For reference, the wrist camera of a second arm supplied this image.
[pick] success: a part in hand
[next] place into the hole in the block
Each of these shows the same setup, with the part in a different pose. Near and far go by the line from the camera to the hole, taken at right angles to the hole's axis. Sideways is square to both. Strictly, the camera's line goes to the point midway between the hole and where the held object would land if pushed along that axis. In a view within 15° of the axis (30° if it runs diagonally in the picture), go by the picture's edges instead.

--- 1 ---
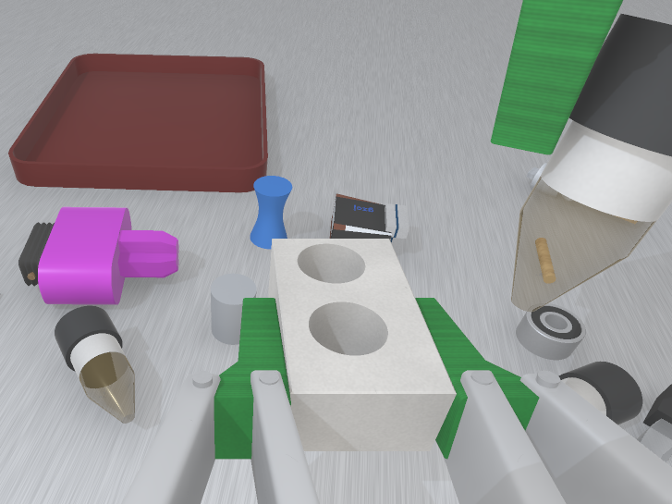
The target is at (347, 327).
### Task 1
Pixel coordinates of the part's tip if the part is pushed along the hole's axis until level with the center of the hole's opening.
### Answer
(486, 377)

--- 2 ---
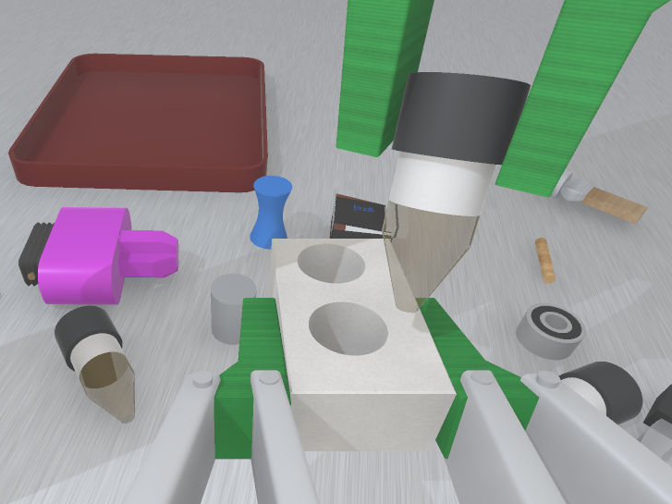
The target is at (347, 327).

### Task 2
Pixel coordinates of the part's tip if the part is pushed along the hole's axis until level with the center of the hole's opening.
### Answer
(396, 339)

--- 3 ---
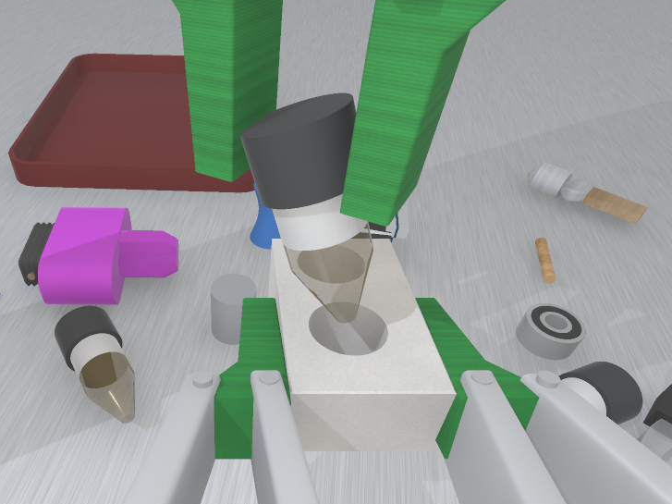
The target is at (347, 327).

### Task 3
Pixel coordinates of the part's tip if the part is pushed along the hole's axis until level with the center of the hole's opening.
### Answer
(342, 334)

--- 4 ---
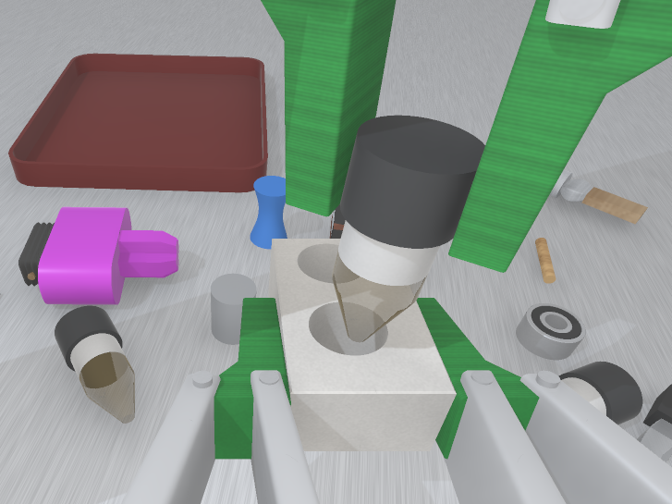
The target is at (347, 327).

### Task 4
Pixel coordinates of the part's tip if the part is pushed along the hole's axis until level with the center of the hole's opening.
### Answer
(355, 343)

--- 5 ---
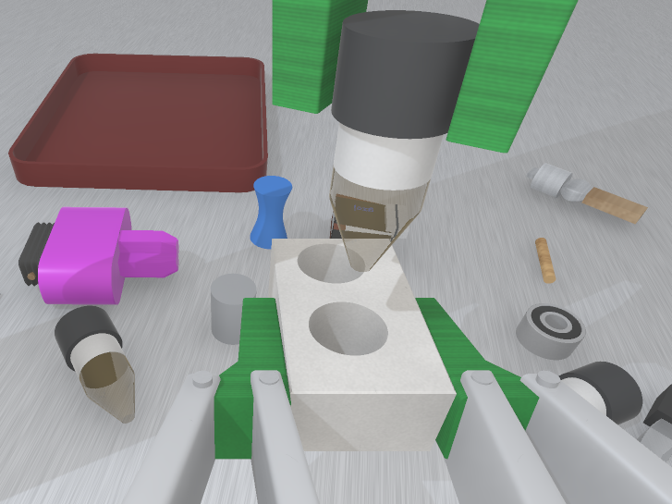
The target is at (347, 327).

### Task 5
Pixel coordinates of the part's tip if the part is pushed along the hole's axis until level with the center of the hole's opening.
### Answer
(347, 327)

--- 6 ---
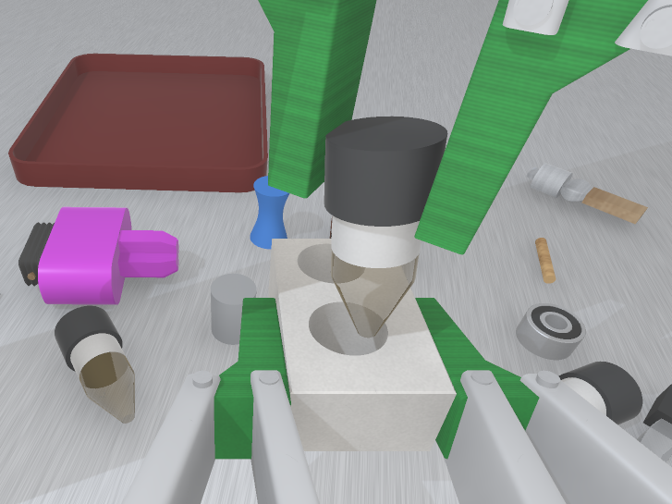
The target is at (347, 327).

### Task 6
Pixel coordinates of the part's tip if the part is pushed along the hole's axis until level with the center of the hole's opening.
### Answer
(366, 333)

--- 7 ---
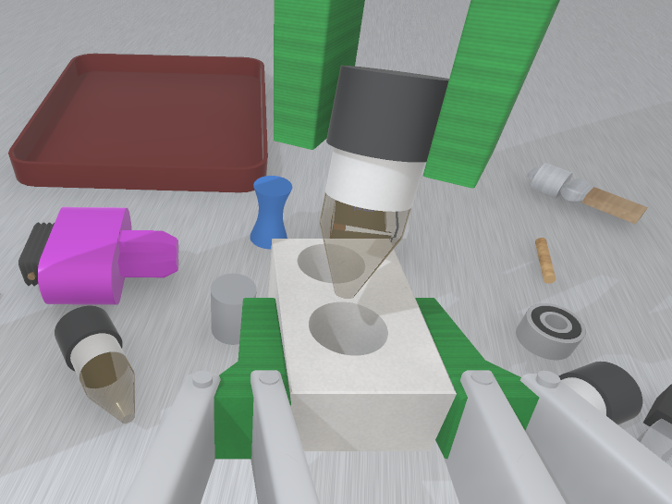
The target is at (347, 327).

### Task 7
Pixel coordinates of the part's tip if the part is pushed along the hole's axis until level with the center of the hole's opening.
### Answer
(338, 323)

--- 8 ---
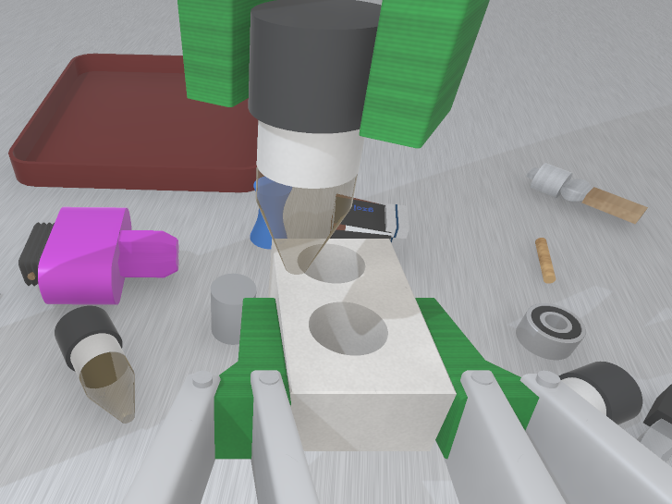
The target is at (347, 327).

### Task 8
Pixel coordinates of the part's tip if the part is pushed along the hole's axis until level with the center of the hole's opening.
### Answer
(288, 339)
